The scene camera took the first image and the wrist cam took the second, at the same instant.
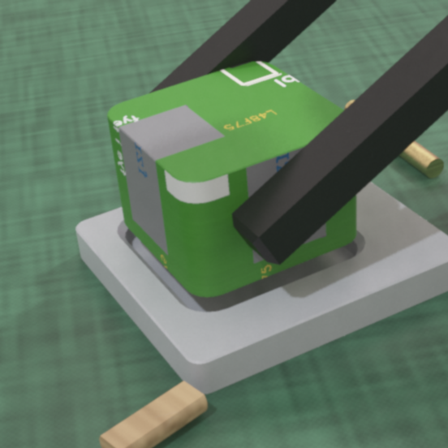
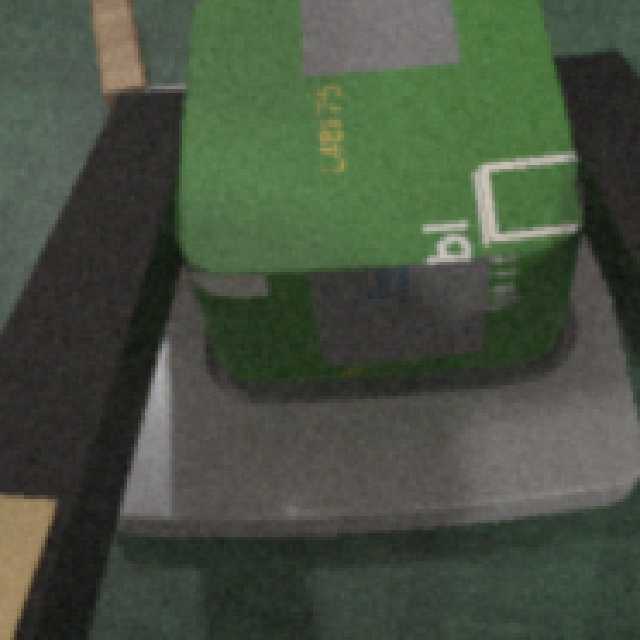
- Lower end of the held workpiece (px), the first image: (237, 226)
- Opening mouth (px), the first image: (237, 234)
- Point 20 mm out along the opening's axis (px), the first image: (232, 173)
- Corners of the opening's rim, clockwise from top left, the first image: (115, 224), (269, 168), (368, 246), (199, 314)
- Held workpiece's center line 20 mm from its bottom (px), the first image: (231, 164)
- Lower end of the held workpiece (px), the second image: (381, 233)
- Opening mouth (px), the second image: (383, 241)
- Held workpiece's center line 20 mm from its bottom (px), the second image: (376, 163)
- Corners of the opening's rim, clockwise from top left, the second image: (226, 127), (520, 102), (570, 364), (215, 393)
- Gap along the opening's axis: 3 mm
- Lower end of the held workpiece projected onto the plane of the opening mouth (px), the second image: (382, 241)
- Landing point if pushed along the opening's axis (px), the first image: (237, 234)
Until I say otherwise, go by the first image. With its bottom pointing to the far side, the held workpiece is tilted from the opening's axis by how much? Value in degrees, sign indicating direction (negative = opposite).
0.0
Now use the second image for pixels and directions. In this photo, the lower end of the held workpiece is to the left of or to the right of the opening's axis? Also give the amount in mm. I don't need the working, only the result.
0 mm
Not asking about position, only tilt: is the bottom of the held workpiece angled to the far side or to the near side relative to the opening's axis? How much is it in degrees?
0.0°
